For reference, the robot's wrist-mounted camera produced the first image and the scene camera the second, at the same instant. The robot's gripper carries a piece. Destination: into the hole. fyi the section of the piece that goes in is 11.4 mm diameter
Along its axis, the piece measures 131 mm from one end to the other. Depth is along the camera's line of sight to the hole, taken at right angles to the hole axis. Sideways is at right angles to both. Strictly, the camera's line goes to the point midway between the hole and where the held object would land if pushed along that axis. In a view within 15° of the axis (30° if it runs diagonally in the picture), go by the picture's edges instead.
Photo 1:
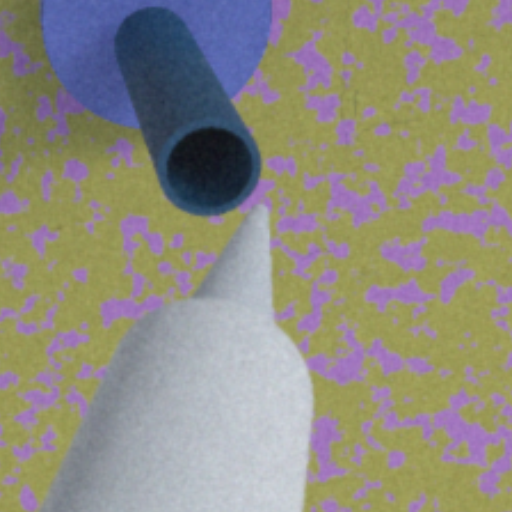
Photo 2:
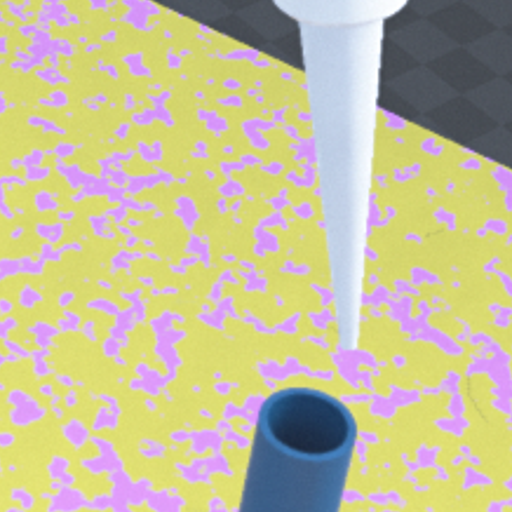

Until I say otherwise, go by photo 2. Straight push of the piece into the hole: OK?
Not yet. Tilt the piece's rear end 11.6° right and 10.7° closer to the camera, pivoting on its tip. Shift the piece 3 mm left and 1 mm farther from the camera. Then guide it straight in.
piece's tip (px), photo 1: (259, 212)
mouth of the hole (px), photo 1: (209, 167)
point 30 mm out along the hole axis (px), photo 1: (248, 252)
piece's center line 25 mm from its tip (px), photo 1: (240, 279)
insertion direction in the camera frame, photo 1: [0.00, -0.35, 0.94]
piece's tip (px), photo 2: (348, 346)
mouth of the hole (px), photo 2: (307, 423)
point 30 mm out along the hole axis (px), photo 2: (340, 276)
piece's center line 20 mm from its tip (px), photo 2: (345, 223)
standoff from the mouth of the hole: 18 mm
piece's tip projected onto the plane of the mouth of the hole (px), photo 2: (328, 434)
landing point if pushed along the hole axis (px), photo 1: (234, 164)
